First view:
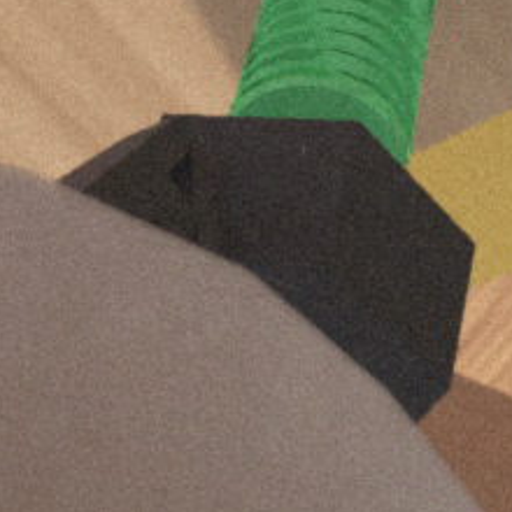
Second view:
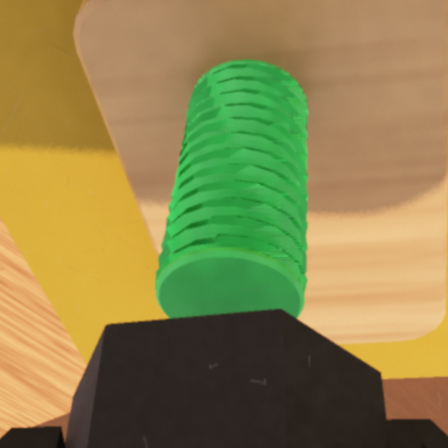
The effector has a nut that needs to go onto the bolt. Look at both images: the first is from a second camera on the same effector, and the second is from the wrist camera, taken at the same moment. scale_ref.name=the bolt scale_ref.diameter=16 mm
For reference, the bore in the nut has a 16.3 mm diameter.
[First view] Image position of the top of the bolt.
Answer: x=314, y=154

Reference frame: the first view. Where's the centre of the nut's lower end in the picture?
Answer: x=289, y=229

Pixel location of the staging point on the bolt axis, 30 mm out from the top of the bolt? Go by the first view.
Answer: x=246, y=447

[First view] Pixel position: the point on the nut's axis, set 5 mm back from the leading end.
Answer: x=275, y=278

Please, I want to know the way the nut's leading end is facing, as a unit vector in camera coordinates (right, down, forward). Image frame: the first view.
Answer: [0.22, -0.77, 0.60]

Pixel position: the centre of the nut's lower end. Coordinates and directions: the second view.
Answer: x=223, y=381

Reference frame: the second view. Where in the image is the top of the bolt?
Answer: x=229, y=302

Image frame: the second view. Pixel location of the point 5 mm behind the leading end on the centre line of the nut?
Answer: x=222, y=434

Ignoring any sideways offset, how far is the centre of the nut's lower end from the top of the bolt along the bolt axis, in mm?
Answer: 8.5 mm

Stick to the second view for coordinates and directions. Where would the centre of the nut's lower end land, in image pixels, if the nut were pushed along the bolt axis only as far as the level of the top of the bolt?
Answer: x=231, y=306

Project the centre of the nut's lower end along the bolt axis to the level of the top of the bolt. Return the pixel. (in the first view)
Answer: x=306, y=157

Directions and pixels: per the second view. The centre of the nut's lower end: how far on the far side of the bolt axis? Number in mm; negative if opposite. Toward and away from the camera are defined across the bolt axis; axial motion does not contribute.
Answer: 0.8

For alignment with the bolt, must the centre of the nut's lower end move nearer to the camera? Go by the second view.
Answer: Yes

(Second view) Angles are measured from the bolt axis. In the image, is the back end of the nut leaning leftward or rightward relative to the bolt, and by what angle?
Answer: Rightward, 4°

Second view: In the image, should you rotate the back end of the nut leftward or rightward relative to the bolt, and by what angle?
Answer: Leftward, 4°

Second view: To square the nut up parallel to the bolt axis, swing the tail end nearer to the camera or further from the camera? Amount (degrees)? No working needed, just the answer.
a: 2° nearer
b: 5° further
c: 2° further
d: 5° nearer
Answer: d

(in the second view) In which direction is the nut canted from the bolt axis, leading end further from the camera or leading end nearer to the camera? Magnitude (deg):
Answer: 5° nearer
